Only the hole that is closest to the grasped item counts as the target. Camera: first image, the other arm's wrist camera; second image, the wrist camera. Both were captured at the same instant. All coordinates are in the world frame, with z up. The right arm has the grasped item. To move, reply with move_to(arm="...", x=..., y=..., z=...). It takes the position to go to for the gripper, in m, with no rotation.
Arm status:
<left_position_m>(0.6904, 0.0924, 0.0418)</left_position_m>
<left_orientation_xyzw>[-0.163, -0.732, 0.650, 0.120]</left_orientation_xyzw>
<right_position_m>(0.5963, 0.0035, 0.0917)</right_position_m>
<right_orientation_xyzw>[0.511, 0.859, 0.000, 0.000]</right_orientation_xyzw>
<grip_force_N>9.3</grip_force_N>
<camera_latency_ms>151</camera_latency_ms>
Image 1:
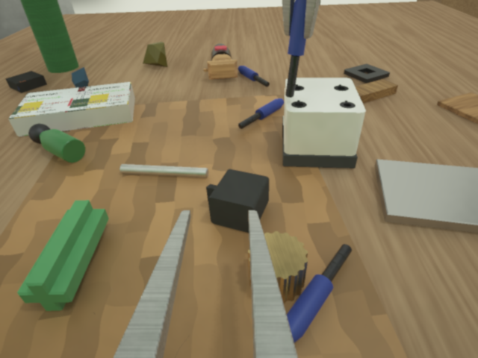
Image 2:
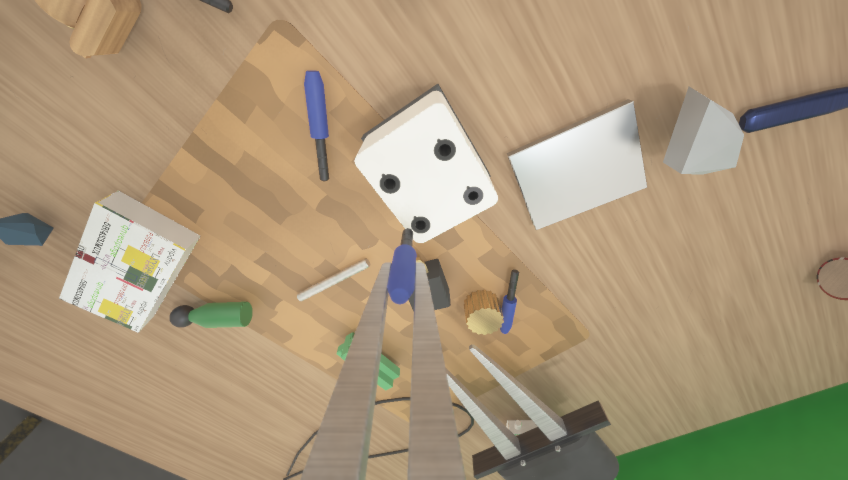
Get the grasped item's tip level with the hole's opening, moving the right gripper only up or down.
move_to(arm="right", x=0.5963, y=0.0035, z=0.0865)
